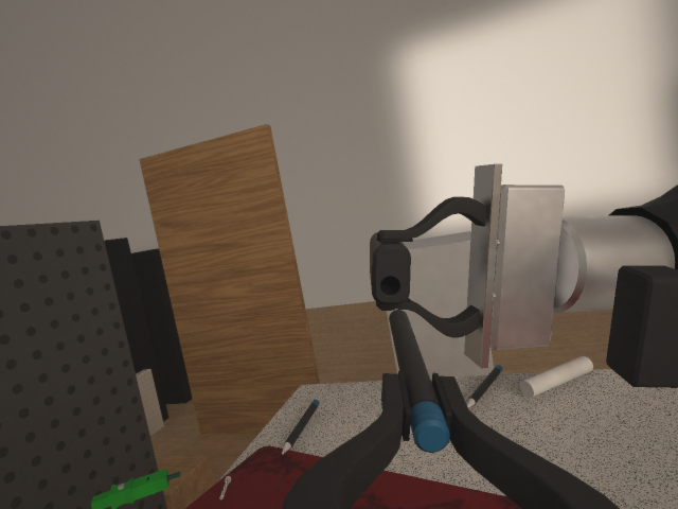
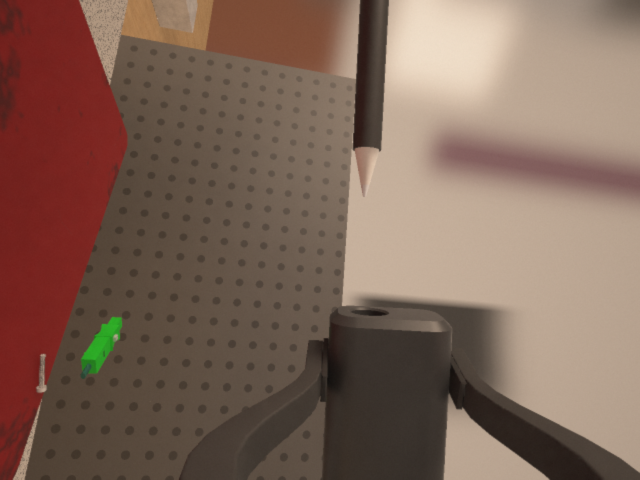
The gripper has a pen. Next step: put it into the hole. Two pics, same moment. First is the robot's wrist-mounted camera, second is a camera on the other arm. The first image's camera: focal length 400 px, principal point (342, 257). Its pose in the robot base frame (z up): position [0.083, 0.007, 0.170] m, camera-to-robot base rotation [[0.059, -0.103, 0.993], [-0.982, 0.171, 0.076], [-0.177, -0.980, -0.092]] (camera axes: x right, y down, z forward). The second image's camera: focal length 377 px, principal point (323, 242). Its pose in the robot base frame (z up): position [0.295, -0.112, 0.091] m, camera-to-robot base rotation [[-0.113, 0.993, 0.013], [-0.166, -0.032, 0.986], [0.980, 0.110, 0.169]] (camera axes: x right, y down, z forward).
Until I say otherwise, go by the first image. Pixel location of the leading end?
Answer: (395, 309)
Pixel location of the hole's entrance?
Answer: (390, 286)
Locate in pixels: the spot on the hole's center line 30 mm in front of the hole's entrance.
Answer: (394, 300)
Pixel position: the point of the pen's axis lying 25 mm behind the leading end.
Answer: (400, 326)
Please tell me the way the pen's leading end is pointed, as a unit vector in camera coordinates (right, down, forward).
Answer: [0.05, -0.17, 0.98]
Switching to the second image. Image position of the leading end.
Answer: (364, 196)
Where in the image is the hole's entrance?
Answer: (368, 311)
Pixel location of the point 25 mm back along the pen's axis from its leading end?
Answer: (368, 115)
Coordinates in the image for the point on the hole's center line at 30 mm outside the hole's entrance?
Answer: (373, 215)
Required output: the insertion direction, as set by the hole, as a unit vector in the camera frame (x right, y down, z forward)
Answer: [-0.05, 1.00, 0.02]
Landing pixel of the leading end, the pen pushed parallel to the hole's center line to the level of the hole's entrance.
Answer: (358, 311)
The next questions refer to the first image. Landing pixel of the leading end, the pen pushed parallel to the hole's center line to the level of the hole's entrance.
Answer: (390, 291)
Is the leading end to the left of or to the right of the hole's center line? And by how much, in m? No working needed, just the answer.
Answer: right, 0.0004 m
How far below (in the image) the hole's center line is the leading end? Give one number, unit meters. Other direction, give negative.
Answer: 0.0032
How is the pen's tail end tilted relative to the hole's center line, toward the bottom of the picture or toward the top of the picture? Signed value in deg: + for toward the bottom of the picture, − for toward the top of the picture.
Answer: 0
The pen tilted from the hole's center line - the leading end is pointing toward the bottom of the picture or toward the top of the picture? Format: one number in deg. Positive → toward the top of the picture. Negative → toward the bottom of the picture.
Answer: 0
